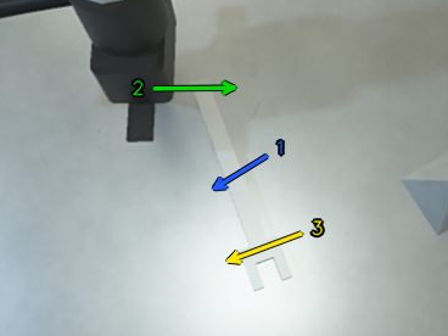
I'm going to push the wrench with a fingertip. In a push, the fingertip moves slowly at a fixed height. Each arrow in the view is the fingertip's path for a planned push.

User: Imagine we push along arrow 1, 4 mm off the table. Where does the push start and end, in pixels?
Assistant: From (266, 156) to (214, 188)

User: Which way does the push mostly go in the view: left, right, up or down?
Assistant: left

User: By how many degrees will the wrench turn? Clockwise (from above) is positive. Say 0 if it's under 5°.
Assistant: -22
